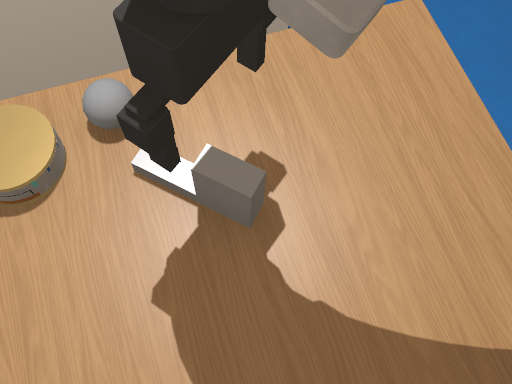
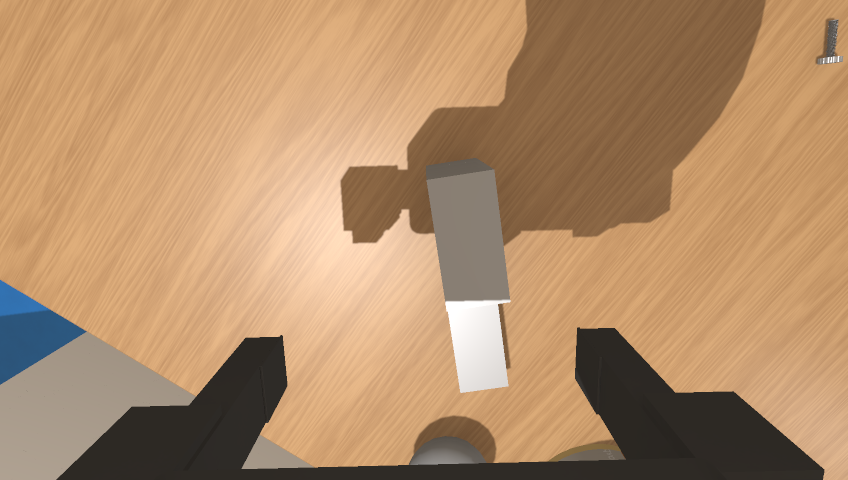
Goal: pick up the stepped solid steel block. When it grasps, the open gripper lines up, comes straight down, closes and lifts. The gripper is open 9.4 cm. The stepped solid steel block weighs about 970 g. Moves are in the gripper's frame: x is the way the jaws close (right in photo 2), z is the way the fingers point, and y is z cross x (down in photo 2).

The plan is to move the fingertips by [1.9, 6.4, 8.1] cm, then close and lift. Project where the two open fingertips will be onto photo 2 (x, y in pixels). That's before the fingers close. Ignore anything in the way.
[376, 400] and [559, 395]

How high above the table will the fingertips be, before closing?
2.8 cm

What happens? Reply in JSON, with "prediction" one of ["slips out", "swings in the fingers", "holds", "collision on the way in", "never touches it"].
{"prediction": "never touches it"}

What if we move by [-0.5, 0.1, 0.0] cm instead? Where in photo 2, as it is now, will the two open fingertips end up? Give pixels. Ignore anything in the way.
[271, 364] and [561, 357]

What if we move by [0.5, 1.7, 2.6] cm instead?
[322, 368] and [567, 362]
